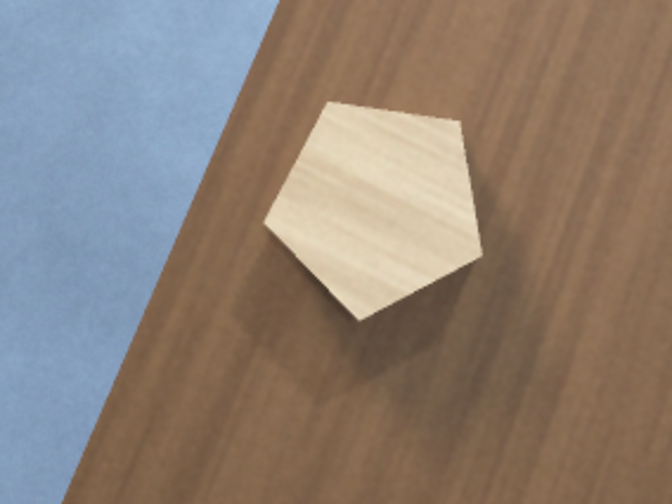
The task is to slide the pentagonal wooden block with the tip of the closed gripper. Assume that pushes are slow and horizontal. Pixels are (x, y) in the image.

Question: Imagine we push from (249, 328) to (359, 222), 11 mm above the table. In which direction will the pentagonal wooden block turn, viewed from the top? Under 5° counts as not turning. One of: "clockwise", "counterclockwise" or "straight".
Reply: straight
